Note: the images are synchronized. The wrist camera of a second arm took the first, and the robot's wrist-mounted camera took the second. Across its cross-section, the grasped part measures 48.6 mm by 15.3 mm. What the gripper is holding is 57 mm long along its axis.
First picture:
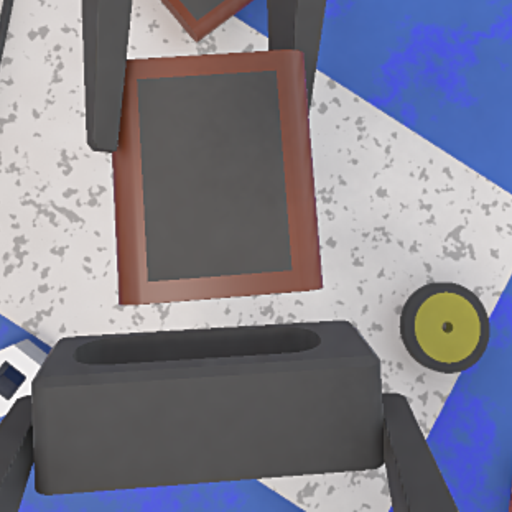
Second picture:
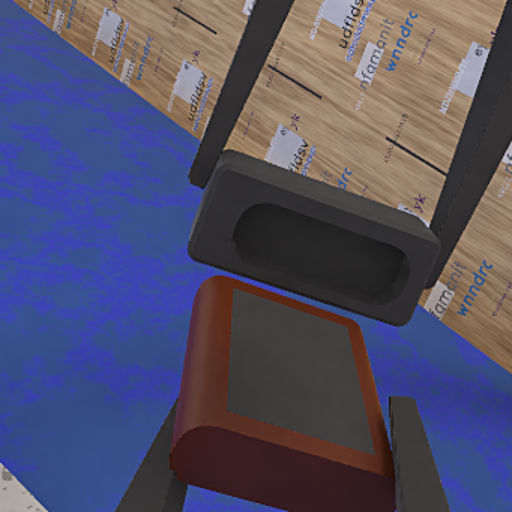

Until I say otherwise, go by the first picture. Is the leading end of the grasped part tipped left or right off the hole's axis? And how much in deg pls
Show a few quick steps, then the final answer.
Leading end at (221, 295)
50 mm back along its center line: (208, 90)
If it were straight, that would be at (214, 86)
The difference has a component of 5.9 px left
At about 4.11 px/mm, that's 5.9 / 4.11 = 1.4 mm
Its tail end leans asin(1.4 / 50) = 2° that way, so its leading end points right
=> Right, 2°

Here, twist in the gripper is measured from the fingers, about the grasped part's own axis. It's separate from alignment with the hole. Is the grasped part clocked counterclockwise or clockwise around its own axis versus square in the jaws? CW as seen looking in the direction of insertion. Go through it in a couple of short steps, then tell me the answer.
Across its leading end, its midline runs from (119, 303) to (322, 287)
Square in the fingers, that would run from (123, 307) to (308, 284)
So it's rolled about 25° clockwise
=> Clockwise

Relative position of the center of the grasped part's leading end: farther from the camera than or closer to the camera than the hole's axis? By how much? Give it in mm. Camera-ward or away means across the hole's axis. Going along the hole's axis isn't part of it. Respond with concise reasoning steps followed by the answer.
The first picture: leading end at (221, 295), hole at (198, 344)
The second picture: leading end at (279, 320), hole at (323, 255)
Let g be the gap along the axis, d the offset away from the first picture's camera, and s the offset to the right in the first picture
s ≈ 5.6 mm
In the first picture it looks 11.0 mm out along the axis: 0.96 g + 0.29 d = 11.0
In the second picture it looks -17.5 mm across the axis (right is positive): -0.66 d - 0.75 s = -17.5
Solving: g = 5.4 mm, d = 20.2 mm
=> Farther, 20.2 mm

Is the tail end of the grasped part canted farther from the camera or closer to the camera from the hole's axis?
Farther

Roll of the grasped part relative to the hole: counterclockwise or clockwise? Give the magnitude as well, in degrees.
Clockwise, 2°
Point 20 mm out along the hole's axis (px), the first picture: (195, 250)
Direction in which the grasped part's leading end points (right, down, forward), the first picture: [0.07, 0.99, -0.14]
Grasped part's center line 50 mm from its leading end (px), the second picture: (287, 453)
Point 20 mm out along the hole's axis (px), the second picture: (332, 282)
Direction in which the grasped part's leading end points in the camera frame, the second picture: [-0.10, -0.34, 0.94]
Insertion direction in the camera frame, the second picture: [-0.13, -0.19, 0.97]
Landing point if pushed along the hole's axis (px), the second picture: (278, 311)
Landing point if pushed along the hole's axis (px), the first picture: (222, 318)

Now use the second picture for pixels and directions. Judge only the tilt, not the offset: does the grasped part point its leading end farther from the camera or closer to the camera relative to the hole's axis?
Closer

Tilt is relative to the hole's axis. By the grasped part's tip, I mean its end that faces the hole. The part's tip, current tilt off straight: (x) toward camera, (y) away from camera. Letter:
x

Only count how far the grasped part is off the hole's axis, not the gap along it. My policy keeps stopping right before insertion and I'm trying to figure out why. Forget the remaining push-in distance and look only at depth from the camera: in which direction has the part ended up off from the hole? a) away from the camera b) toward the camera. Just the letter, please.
a
